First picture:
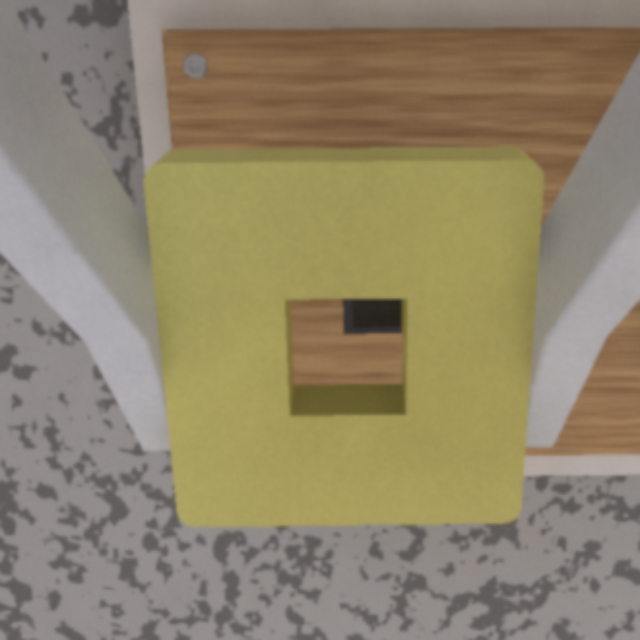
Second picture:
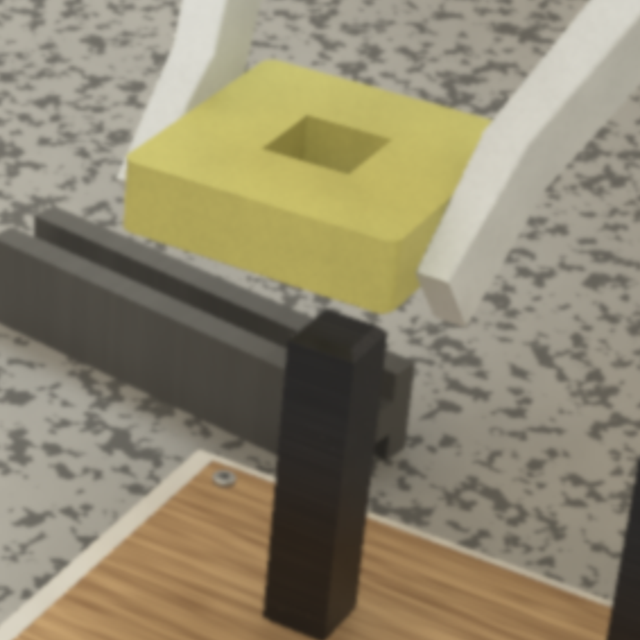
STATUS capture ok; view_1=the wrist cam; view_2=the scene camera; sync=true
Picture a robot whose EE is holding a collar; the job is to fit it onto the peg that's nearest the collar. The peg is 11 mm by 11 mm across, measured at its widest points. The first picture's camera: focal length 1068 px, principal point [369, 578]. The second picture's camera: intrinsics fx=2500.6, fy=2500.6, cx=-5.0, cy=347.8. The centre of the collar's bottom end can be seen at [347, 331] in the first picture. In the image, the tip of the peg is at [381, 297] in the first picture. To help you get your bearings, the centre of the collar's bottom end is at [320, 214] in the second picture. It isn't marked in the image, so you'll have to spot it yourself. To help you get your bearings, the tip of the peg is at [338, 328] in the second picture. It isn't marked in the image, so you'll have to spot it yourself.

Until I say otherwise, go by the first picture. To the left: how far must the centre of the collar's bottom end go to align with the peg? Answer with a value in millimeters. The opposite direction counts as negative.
-5
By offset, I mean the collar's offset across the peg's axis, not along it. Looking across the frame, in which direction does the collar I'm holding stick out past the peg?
To the left.
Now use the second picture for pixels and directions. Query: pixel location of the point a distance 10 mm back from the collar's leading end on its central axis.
[326, 152]
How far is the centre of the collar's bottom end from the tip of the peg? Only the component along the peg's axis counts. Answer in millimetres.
17 mm
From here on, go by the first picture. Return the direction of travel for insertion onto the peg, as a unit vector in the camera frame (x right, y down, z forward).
[-0.02, -0.48, 0.88]
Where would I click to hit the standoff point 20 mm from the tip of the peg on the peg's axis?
[386, 338]
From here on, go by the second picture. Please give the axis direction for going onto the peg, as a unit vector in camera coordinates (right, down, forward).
[-0.02, 0.86, 0.51]
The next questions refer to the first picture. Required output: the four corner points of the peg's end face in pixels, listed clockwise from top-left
[351, 268], [411, 267], [411, 326], [352, 327]
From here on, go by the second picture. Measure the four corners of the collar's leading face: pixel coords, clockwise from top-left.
[117, 230], [262, 124], [518, 199], [387, 318]
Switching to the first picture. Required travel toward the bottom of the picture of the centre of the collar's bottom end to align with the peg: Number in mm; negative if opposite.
0
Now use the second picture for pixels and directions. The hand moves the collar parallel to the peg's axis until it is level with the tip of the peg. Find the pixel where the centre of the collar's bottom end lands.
[310, 317]
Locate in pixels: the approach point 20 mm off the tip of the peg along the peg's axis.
[351, 208]
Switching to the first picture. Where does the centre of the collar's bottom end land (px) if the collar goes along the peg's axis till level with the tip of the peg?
[347, 296]
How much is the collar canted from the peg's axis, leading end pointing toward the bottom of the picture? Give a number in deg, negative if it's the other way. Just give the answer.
0.0
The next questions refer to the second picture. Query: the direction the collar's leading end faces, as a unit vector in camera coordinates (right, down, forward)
[-0.02, 0.86, 0.51]
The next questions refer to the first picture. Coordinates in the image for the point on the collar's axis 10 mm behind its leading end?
[347, 355]
